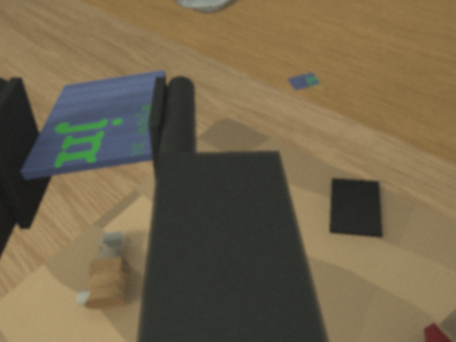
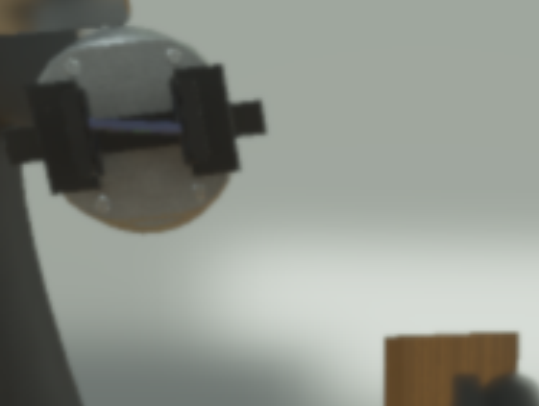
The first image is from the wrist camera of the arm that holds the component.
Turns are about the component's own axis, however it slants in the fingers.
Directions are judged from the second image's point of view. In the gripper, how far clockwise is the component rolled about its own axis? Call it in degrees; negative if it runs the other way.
+9.3
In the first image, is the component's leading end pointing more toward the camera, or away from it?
away
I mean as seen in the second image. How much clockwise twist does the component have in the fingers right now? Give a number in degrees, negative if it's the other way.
+9.3
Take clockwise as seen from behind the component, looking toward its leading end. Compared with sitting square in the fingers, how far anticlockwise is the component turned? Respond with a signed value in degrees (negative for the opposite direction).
+9.3
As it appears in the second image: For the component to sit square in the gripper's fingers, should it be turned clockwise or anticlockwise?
anticlockwise
